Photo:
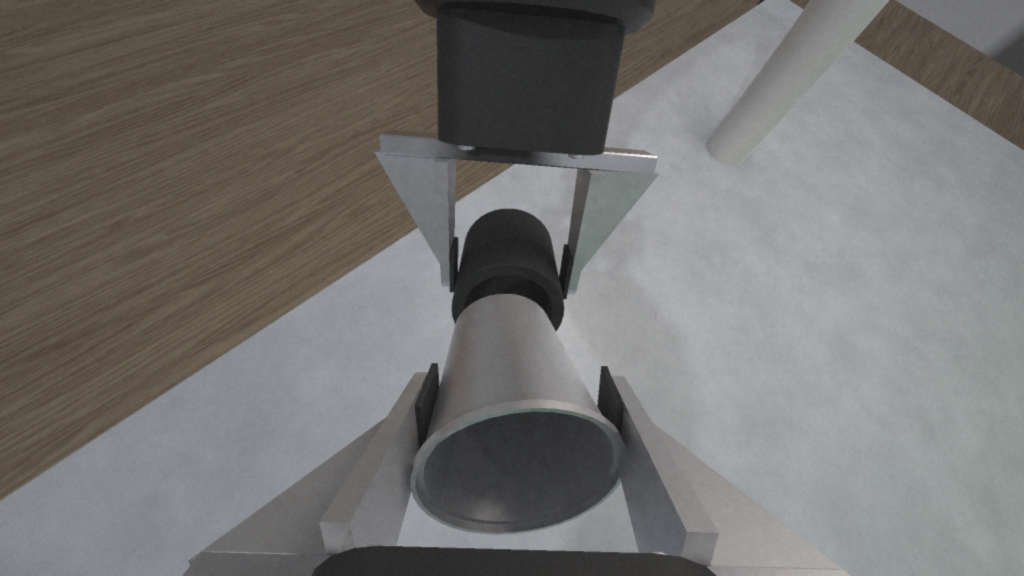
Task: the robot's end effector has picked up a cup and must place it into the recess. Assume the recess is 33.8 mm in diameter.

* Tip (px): (502, 333)
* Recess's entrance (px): (507, 312)
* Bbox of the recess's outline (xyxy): [463, 274, 552, 346]
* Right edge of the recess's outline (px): (552, 313)
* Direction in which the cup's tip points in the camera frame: [-0.11, -0.54, 0.83]
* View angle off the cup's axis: 40°
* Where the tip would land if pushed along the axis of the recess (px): (503, 298)

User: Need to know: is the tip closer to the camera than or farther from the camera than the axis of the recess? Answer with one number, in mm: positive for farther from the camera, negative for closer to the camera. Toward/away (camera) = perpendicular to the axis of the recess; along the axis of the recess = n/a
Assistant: -7

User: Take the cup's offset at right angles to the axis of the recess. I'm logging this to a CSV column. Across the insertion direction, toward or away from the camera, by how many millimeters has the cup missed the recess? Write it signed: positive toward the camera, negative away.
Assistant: 7

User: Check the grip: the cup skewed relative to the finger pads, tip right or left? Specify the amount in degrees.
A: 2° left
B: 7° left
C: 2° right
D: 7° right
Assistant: B

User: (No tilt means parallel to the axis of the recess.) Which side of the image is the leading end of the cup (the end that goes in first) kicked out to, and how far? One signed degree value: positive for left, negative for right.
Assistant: 6°

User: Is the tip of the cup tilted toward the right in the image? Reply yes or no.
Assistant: no
